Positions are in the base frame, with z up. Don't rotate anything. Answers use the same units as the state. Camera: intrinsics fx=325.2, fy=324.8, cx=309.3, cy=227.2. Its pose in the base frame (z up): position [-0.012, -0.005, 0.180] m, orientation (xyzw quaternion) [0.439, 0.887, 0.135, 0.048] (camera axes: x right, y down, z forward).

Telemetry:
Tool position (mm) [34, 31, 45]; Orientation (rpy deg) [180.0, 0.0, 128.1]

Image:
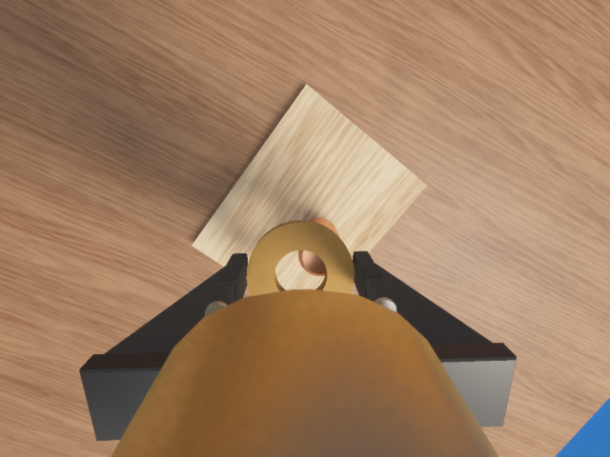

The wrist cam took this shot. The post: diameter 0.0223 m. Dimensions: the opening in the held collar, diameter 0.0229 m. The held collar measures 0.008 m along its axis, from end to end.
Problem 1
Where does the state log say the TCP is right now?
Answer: [34, 31, 45]

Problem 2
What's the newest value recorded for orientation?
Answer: [180.0, 0.0, 128.1]

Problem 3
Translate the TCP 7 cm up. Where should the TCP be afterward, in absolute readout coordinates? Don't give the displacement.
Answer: [34, 31, 115]

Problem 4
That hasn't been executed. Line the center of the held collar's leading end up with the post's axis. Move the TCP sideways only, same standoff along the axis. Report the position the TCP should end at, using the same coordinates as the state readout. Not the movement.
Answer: [24, 36, 45]
